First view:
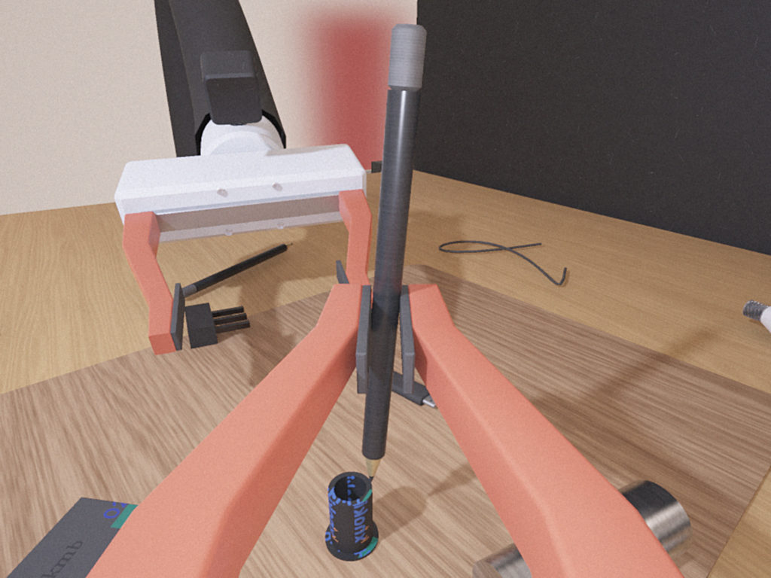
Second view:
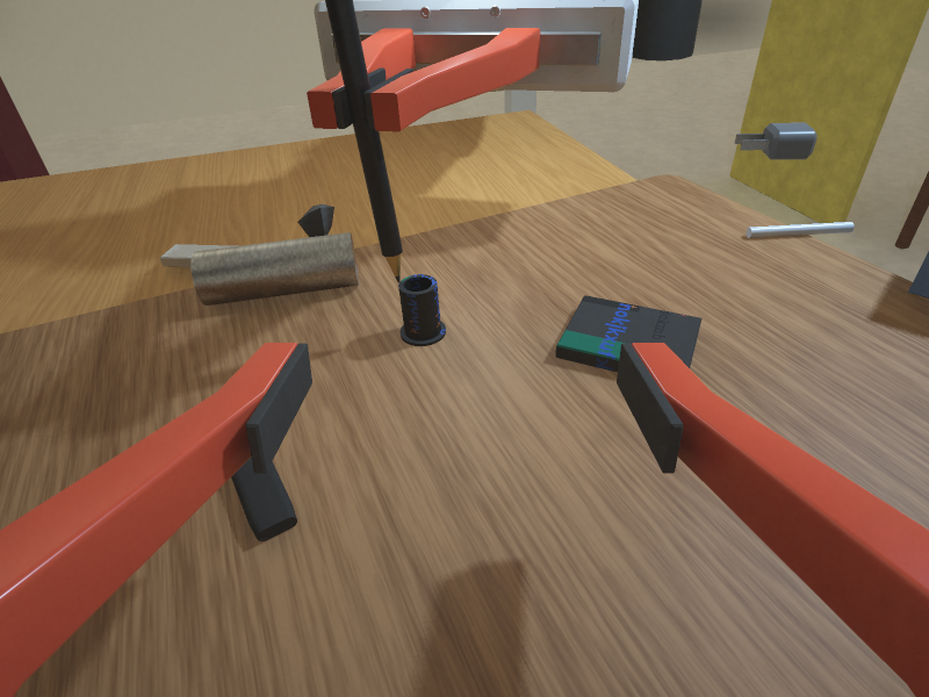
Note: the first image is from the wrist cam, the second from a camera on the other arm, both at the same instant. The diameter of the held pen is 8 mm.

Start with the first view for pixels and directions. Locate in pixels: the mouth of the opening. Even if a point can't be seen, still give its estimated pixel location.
(350, 488)

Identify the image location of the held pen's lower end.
(371, 481)

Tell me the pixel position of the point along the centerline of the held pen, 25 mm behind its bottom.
(375, 422)

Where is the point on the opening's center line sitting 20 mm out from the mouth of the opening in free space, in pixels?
(348, 441)

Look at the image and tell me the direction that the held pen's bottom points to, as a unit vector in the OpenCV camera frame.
[-0.08, 0.91, 0.40]

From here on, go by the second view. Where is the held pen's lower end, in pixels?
(398, 282)

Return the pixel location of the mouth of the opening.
(417, 284)

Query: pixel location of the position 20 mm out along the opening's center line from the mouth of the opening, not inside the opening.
(412, 237)

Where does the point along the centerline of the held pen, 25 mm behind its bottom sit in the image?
(386, 222)

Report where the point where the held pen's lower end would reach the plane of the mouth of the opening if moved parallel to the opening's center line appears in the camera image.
(399, 284)

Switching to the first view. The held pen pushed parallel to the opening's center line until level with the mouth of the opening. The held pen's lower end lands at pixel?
(371, 483)

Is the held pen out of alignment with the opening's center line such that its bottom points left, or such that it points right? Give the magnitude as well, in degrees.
left, 4°

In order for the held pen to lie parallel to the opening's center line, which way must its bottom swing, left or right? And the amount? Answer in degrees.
right, 4°

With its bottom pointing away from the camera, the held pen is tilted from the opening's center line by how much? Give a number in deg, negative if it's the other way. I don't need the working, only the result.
1

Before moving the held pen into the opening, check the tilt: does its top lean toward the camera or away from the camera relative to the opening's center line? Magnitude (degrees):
toward, 1°

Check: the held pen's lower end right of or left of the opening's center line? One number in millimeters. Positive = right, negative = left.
7.2

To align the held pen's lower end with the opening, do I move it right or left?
left

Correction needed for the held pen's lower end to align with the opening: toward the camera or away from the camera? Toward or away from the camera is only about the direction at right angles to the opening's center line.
toward

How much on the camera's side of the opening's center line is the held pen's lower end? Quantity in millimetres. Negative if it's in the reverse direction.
-1.5

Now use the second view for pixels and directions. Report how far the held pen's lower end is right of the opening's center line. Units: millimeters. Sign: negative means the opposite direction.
-7.3

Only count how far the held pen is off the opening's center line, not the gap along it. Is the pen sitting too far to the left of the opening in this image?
Yes
